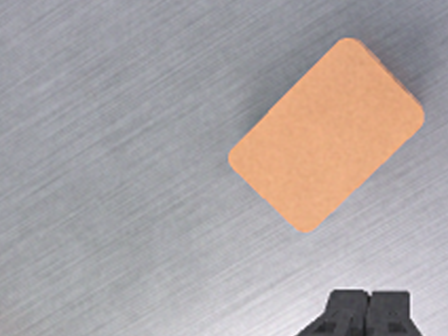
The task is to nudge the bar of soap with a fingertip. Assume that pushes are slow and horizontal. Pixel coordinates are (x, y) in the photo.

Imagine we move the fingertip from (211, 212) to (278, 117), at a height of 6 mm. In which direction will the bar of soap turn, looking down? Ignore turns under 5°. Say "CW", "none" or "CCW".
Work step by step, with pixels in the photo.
In the photo, it goes mostly up.
The center of mass is at (328, 134).
The push's line passes left of the center of mass.
Pushing up, left of the center of mass, turns it clockwise.
Answer: CW
